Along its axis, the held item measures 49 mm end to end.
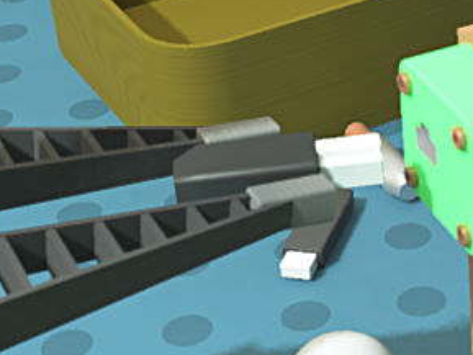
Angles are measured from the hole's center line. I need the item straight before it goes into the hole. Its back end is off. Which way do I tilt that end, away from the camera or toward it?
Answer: Toward the camera.
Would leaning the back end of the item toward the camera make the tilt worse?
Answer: No
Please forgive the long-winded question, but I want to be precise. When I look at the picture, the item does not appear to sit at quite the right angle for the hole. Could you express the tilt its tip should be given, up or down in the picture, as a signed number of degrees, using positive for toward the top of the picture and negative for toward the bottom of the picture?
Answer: +10°
